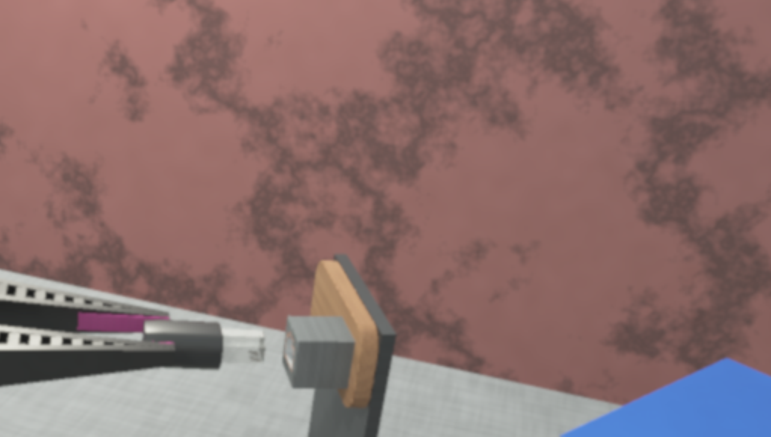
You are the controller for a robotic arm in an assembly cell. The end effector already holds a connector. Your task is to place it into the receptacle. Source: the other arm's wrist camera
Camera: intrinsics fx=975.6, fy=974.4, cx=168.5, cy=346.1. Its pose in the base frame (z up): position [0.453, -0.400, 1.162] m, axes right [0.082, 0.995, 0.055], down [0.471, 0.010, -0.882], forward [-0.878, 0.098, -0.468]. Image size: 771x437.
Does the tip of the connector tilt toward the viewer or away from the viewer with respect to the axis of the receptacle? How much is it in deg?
0°

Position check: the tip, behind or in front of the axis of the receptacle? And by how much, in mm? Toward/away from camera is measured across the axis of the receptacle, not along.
Hard to tell from this view: somewhere between 3.0 mm in front and 8.0 mm behind. I'd look again from closer, or from another side.

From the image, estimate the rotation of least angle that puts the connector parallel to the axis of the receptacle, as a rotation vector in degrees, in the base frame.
[2, 0, 1]

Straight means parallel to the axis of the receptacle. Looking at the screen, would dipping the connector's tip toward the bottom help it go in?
No

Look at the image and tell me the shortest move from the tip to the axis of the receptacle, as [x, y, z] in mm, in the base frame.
[2.4, 0.0, -0.2]

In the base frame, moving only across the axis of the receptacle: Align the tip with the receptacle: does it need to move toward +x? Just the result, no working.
Yes

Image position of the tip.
(262, 347)

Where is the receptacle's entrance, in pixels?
(289, 351)

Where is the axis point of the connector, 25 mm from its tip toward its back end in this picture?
(190, 344)

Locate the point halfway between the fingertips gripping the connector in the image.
(171, 338)

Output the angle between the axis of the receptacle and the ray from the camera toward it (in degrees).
77°

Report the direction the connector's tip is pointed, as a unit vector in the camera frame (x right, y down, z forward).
[0.99, 0.04, 0.10]

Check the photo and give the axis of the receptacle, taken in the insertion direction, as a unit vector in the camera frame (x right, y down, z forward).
[1.00, 0.01, 0.10]

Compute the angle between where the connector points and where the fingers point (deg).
0°

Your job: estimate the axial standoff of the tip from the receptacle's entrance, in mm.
9.3 mm

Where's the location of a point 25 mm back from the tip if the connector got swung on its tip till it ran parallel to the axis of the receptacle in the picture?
(190, 347)

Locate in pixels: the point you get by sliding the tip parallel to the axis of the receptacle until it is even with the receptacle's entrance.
(288, 348)
